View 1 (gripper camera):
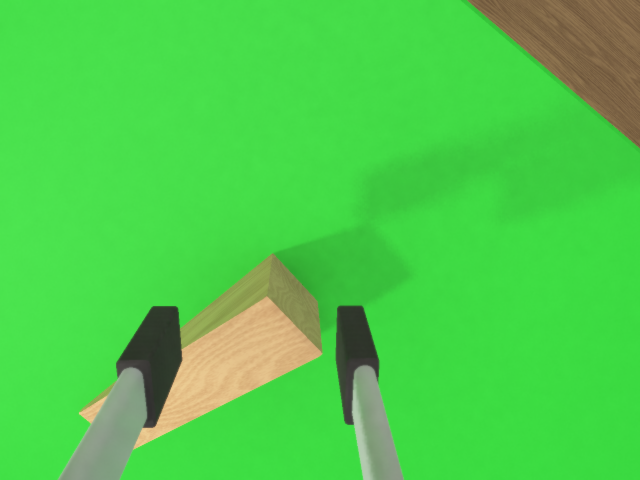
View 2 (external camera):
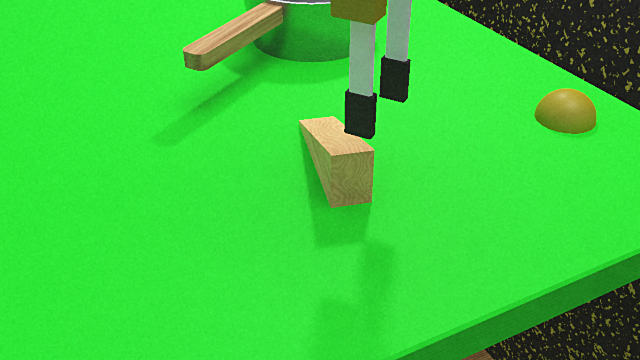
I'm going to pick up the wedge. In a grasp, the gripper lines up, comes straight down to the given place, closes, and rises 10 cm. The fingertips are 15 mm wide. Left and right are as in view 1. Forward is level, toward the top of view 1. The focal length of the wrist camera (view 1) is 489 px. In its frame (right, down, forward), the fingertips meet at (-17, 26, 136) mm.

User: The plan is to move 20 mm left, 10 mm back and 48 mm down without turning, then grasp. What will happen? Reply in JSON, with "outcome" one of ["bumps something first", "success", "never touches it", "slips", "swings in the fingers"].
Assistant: {"outcome": "bumps something first"}

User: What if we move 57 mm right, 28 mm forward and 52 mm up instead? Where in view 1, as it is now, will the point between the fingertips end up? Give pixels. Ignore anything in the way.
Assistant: (576, 328)

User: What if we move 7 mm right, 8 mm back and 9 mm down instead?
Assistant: (285, 342)

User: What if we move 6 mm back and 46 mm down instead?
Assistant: (268, 286)

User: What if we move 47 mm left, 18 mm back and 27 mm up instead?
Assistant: (50, 465)
